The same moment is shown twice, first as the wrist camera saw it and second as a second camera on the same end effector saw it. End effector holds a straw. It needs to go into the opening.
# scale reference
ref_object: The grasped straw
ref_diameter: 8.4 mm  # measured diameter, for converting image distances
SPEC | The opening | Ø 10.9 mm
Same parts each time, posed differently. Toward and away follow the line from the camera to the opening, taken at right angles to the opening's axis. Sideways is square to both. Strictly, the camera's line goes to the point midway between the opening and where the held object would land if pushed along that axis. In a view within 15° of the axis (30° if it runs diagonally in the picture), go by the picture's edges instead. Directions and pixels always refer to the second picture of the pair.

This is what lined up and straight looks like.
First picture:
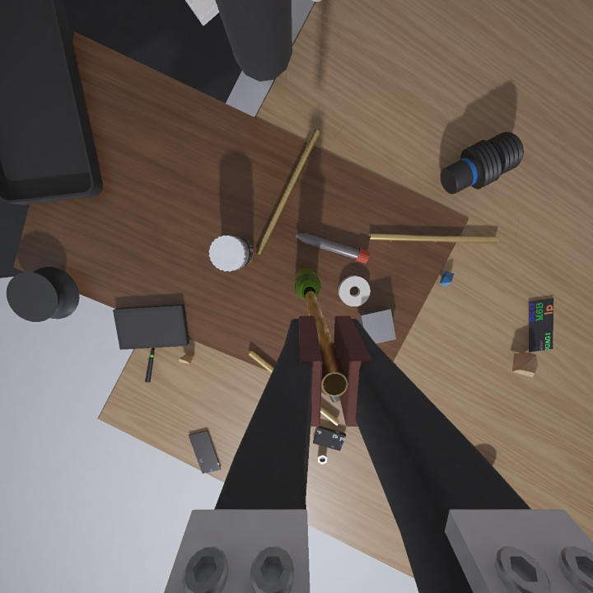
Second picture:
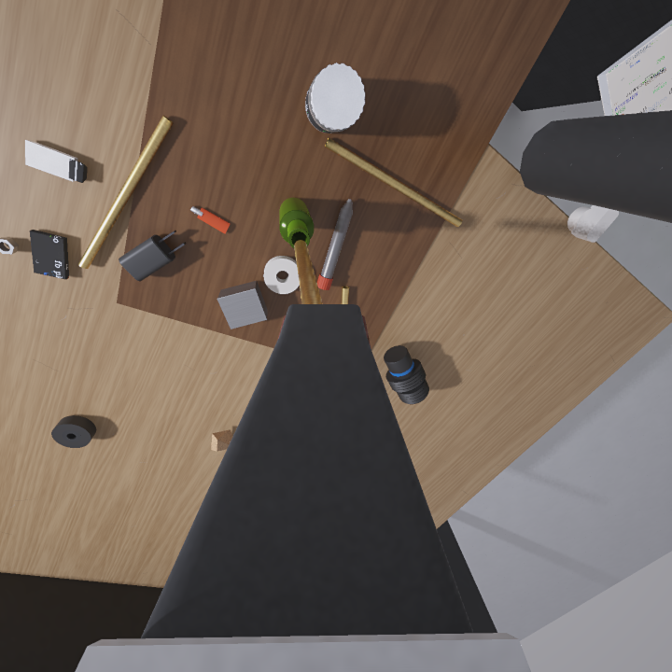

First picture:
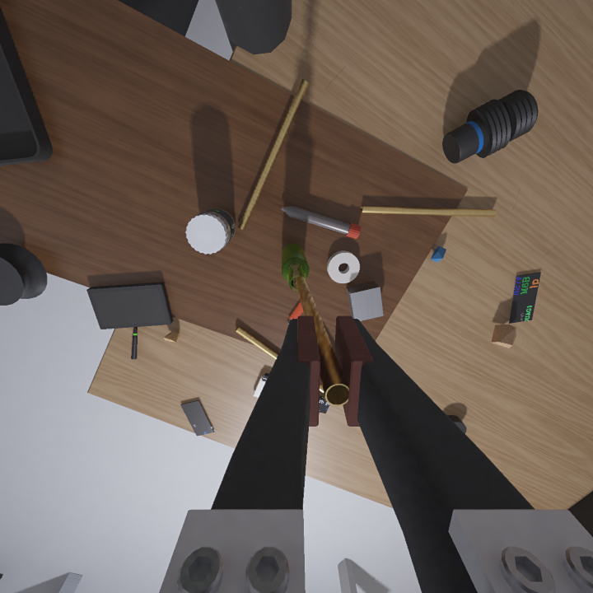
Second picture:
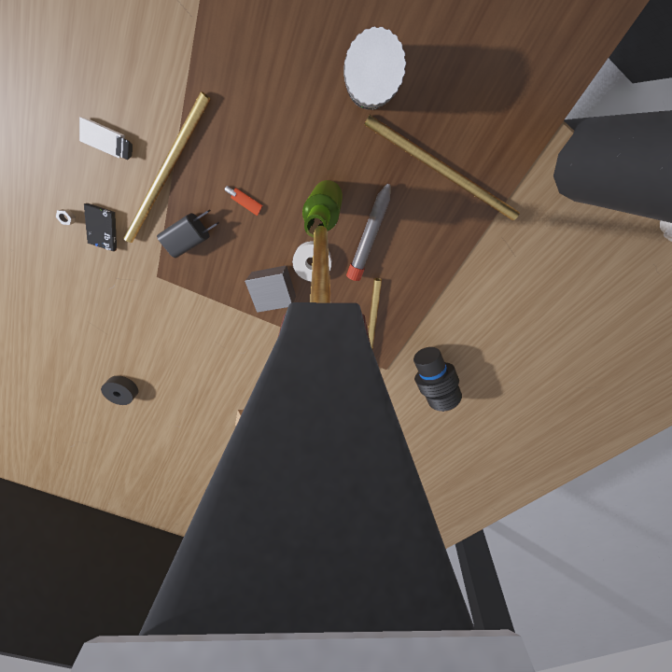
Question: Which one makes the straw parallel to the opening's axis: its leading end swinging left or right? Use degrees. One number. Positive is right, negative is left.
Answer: 5
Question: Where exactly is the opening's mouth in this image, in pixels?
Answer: (315, 226)
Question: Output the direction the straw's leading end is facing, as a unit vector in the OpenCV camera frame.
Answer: [-0.04, -0.56, 0.83]

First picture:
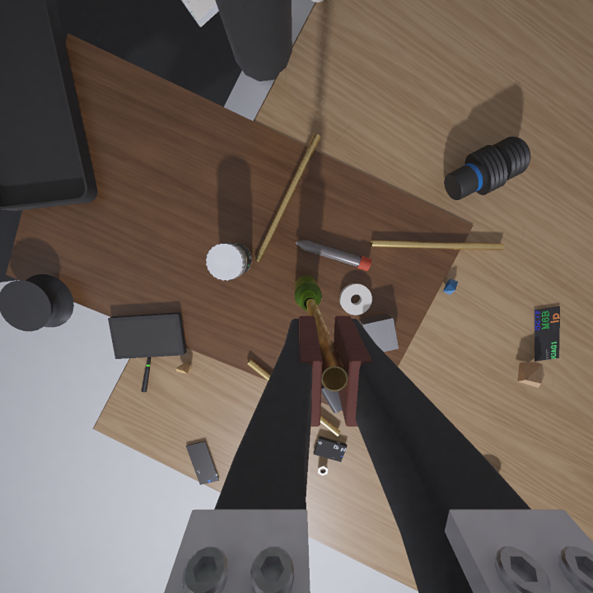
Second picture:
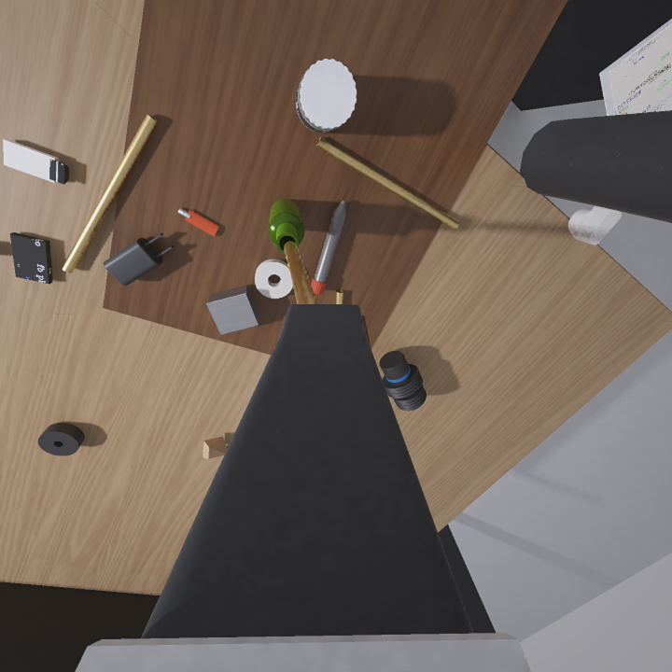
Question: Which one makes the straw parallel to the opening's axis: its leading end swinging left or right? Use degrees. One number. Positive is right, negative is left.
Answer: 3
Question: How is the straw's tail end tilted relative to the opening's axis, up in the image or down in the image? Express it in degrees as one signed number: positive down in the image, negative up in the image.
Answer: 0
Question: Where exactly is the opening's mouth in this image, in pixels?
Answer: (287, 243)
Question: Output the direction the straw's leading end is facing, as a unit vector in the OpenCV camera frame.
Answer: [-0.20, -0.49, 0.85]

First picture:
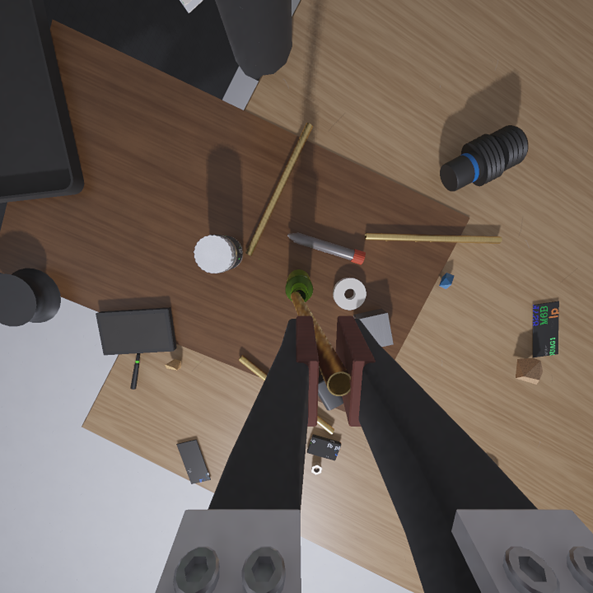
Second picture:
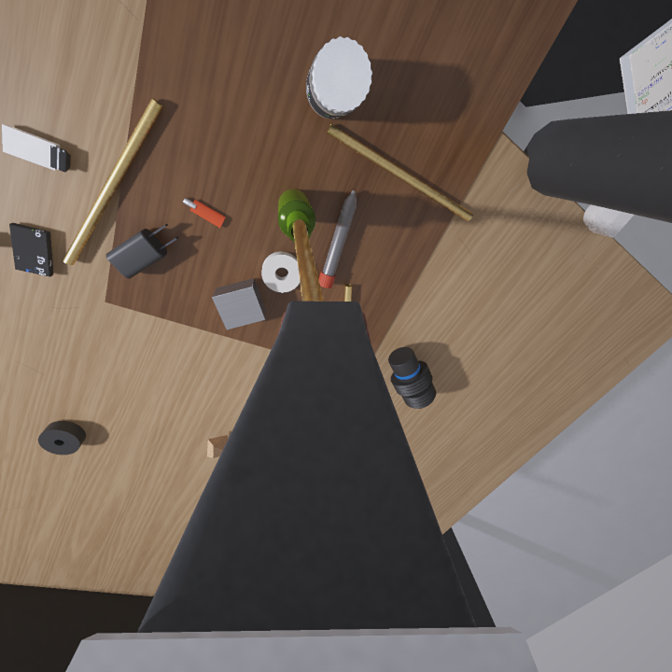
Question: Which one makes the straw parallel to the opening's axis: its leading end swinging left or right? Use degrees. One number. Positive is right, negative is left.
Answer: 0
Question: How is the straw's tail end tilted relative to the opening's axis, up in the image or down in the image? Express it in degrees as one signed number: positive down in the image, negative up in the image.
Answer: 5
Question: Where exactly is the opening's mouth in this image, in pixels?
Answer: (299, 231)
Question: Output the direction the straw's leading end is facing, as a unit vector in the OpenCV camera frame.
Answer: [-0.15, -0.58, 0.80]

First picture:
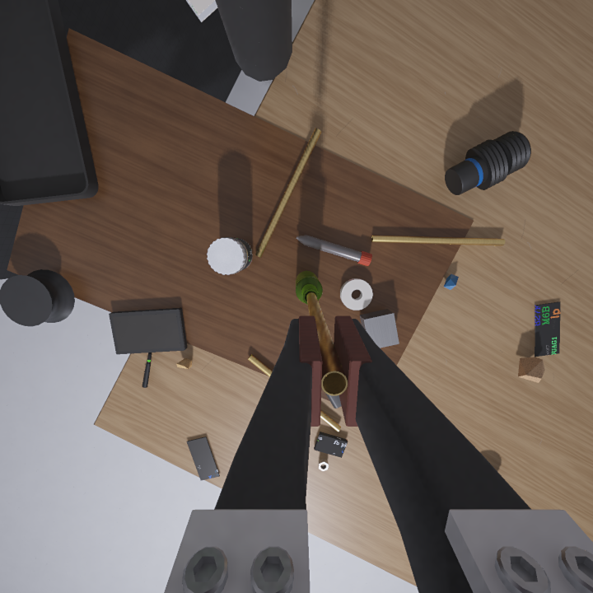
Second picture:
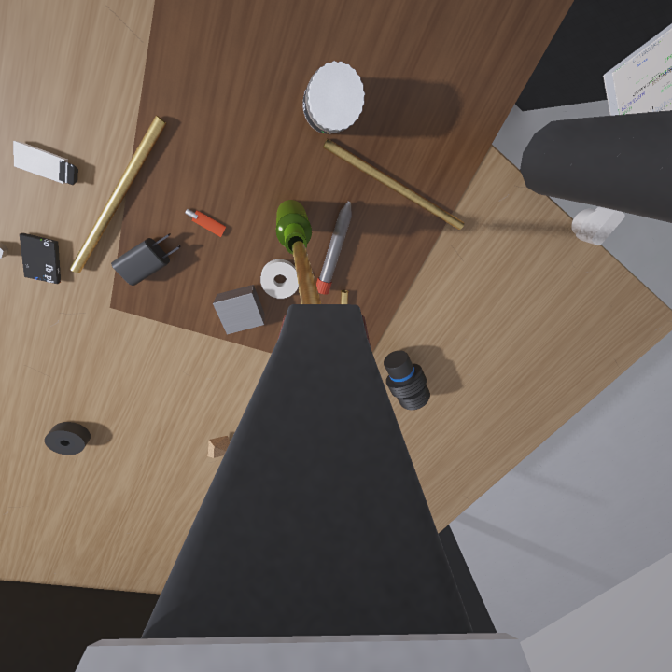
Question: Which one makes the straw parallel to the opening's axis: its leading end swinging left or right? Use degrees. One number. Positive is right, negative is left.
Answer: 1
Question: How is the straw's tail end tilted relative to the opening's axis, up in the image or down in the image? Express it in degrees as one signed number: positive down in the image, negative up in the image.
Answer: 0
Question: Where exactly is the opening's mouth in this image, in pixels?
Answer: (296, 244)
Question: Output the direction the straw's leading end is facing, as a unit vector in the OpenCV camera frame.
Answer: [-0.16, -0.50, 0.85]
